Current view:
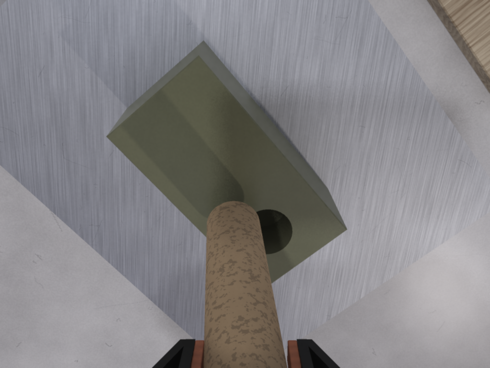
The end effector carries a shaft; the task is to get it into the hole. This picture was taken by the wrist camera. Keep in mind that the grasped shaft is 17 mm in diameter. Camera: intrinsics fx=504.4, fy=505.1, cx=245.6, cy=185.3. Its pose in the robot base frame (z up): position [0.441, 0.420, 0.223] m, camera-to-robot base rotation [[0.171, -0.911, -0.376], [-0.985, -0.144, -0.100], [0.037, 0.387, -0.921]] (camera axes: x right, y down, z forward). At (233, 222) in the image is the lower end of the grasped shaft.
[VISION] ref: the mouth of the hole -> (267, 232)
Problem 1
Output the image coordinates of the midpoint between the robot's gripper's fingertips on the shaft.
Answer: (246, 349)
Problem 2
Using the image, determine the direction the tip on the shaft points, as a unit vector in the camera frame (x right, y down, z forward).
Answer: [-0.06, -0.39, 0.92]
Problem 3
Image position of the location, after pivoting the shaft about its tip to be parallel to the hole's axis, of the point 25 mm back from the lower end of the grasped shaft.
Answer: (234, 263)
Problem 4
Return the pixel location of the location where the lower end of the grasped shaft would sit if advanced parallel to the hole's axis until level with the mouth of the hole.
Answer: (232, 213)
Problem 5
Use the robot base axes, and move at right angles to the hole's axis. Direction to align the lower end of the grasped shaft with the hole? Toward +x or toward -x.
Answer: -x
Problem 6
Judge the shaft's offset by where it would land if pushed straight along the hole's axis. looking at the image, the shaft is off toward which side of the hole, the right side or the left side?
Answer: the left side
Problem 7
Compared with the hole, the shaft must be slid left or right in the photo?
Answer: Right
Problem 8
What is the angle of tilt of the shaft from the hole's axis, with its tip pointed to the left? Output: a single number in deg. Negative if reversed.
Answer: 1
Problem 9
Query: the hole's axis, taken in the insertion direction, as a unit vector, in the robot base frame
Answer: [0.00, 0.00, -1.00]
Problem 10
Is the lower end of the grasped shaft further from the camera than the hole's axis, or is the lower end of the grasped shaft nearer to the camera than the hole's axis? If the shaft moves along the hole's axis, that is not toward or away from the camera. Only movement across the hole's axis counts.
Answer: Nearer
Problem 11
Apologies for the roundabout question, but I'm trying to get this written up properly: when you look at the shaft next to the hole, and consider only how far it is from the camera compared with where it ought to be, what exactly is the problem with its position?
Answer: It's too close to the camera
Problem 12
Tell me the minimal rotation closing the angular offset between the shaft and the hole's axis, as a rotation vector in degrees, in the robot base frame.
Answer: [-1, 0, 0]
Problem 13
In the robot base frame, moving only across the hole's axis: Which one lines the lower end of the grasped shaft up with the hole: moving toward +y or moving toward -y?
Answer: -y
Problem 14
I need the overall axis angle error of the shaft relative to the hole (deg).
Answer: 1
